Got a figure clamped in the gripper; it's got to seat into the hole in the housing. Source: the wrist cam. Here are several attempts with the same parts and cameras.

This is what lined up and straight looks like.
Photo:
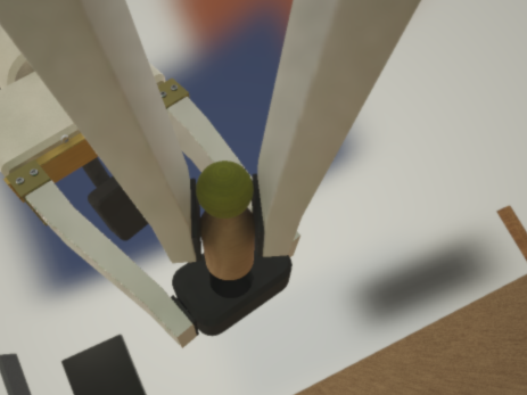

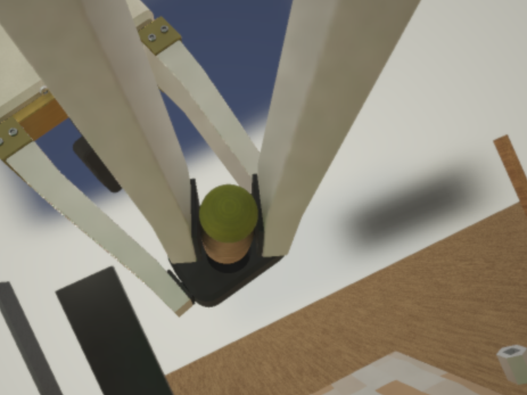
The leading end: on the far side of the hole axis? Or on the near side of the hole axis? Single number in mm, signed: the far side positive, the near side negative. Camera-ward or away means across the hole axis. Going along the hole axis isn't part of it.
1.6

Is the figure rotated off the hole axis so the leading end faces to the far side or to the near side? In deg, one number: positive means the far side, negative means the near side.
10

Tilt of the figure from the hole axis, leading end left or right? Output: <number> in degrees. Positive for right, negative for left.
-1

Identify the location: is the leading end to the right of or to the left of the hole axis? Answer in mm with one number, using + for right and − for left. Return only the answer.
-0.6
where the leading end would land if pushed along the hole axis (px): (226, 248)
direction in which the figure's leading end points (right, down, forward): [-0.01, 0.14, 0.99]
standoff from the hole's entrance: 10.5 mm

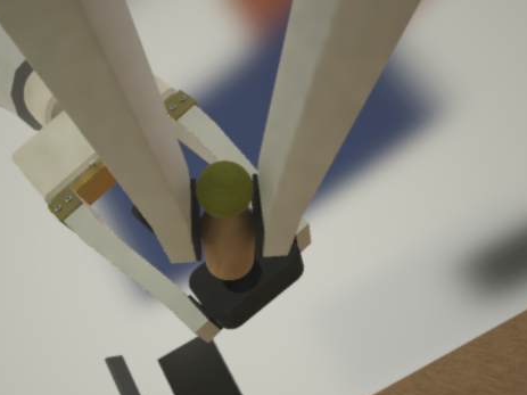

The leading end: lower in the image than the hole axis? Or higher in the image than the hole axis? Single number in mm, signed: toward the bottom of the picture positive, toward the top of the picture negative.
4.9

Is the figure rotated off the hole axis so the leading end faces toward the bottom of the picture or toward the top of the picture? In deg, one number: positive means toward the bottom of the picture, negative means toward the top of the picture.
1

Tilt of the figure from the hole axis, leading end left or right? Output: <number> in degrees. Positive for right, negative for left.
-14

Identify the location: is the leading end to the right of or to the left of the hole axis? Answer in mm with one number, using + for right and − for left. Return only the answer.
1.6
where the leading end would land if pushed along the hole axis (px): (244, 282)
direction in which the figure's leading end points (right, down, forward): [0.05, 0.47, 0.88]
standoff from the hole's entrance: 25.6 mm

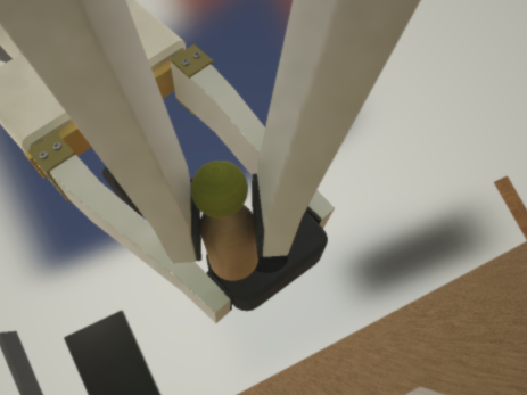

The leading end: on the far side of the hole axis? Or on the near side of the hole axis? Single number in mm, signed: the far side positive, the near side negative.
-9.6

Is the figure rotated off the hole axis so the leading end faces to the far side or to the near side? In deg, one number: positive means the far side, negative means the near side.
-4

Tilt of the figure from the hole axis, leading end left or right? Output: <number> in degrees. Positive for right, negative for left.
5

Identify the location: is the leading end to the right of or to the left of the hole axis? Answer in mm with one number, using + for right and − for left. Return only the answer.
-13.9
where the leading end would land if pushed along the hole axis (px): (234, 270)
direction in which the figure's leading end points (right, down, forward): [0.12, 0.48, 0.87]
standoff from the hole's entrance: 12.1 mm

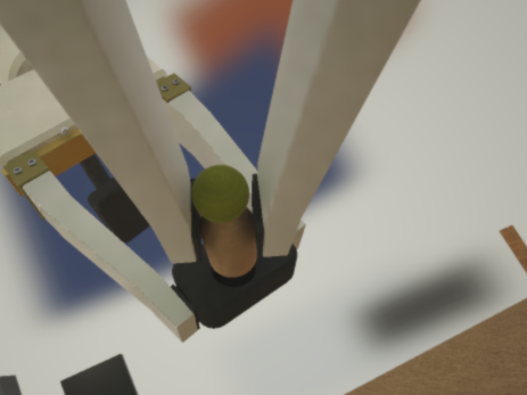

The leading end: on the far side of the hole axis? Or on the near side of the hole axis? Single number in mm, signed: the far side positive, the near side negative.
-0.1

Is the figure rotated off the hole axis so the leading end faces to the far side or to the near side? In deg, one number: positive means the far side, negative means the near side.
7

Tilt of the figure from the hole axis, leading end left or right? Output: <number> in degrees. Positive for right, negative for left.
3

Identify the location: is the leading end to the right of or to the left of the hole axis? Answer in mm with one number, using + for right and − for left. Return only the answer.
0.0
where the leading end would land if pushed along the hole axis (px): (233, 266)
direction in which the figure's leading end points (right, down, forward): [0.10, 0.41, 0.91]
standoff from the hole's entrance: 9.3 mm
